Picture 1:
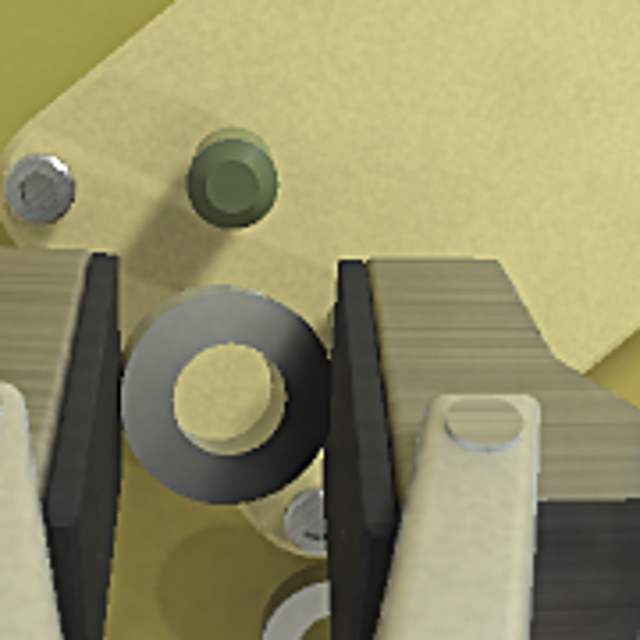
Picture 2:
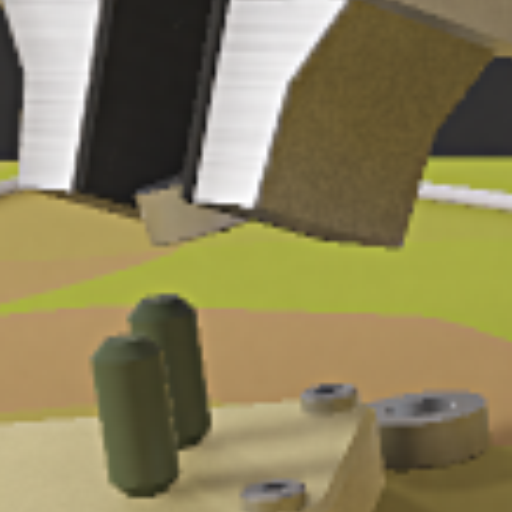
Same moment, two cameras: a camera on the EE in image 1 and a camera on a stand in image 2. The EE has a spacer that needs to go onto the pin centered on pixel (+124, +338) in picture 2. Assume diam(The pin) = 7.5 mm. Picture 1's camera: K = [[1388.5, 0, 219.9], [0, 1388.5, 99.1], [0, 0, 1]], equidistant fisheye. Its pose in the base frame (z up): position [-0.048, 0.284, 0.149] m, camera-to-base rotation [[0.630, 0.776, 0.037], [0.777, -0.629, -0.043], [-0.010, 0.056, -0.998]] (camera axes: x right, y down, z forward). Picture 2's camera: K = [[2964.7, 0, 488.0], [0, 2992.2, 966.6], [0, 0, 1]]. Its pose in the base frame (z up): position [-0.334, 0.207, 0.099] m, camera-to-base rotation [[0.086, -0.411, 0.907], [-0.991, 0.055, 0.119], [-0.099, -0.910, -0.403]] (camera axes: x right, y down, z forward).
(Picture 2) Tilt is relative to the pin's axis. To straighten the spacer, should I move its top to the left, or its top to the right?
Top to the right
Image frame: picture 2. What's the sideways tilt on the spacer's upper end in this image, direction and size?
Left, 10°
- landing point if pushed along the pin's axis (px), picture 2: (235, 308)
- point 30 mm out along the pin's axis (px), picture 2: (78, 30)
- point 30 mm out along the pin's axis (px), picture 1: (231, 247)
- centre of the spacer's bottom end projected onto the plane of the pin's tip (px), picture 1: (219, 359)
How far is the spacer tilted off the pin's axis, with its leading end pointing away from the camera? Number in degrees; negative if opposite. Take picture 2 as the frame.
-4
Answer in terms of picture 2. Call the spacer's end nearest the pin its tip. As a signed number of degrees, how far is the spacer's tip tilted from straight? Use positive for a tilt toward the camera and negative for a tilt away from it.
+4°
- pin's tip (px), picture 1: (232, 186)
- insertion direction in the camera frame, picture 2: [0.10, 0.91, 0.40]
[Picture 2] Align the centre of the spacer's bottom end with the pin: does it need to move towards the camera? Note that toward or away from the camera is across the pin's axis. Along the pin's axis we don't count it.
yes
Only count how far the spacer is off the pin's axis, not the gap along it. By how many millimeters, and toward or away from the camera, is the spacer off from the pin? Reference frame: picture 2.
8.1 mm away from the camera.
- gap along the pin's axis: 8.8 mm
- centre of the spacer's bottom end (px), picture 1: (218, 387)
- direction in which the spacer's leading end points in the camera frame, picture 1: [-0.16, 0.04, 0.99]
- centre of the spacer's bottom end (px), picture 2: (223, 223)
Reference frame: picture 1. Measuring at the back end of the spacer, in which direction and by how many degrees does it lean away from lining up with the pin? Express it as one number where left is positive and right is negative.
-10°
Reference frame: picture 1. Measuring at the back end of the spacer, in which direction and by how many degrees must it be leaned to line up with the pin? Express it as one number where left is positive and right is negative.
+10°
